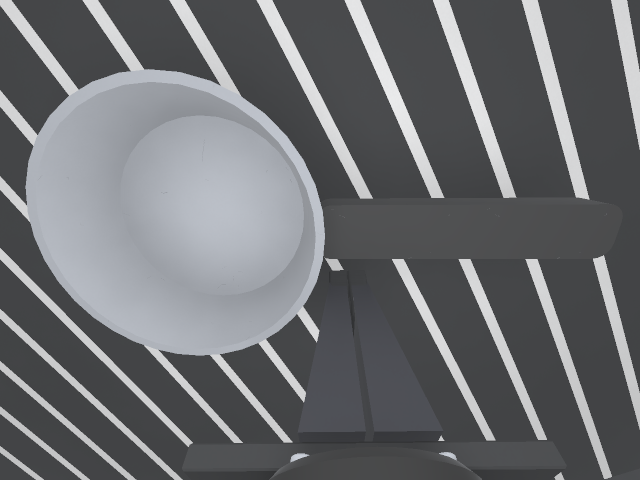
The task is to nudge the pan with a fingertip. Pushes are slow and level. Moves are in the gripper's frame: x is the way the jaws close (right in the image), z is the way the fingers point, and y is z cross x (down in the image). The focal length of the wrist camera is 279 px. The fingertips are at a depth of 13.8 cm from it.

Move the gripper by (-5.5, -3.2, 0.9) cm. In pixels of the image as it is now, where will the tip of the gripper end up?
(227, 218)

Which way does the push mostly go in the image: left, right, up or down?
left

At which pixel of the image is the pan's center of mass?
(228, 220)

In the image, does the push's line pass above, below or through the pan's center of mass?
Through it

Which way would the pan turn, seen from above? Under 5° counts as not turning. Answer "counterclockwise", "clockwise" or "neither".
neither

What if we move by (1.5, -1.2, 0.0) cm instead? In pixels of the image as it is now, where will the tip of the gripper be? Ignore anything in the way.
(378, 262)

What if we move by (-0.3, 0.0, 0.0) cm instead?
(340, 281)
